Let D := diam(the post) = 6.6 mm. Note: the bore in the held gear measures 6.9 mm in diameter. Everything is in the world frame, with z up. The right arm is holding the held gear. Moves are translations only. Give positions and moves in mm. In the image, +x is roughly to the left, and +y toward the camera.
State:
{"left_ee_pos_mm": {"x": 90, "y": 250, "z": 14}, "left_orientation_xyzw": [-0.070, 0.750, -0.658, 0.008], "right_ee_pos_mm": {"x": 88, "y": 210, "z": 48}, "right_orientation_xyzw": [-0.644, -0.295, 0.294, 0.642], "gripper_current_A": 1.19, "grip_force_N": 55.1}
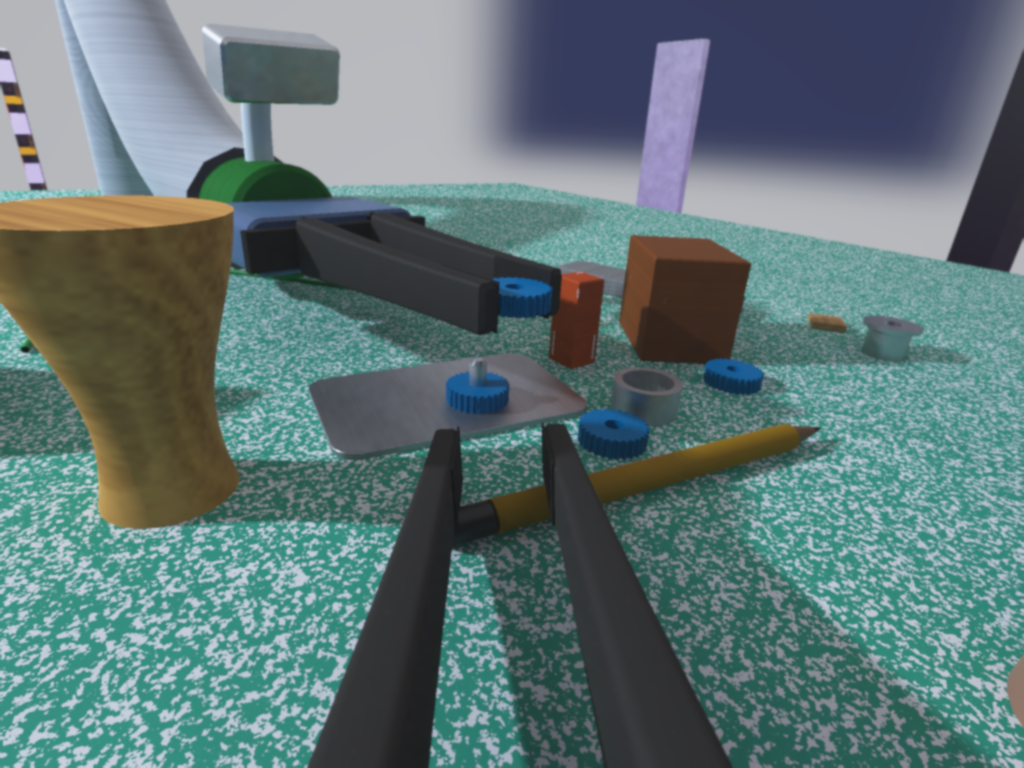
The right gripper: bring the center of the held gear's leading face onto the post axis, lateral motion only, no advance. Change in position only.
{"x": 13, "y": -13, "z": 0}
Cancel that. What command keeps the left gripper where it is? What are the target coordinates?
{"x": 90, "y": 250, "z": 14}
